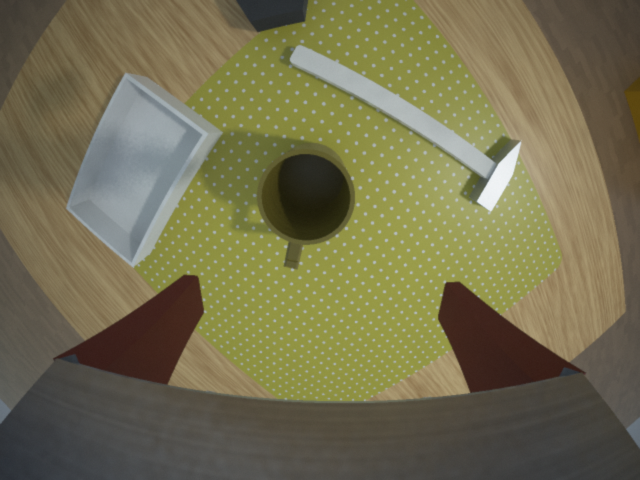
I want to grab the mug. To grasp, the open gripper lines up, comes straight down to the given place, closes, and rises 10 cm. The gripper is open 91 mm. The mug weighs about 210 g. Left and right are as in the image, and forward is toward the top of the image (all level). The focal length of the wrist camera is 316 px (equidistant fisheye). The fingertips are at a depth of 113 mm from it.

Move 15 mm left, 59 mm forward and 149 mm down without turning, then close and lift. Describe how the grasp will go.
The fingers miss it, and close on air.
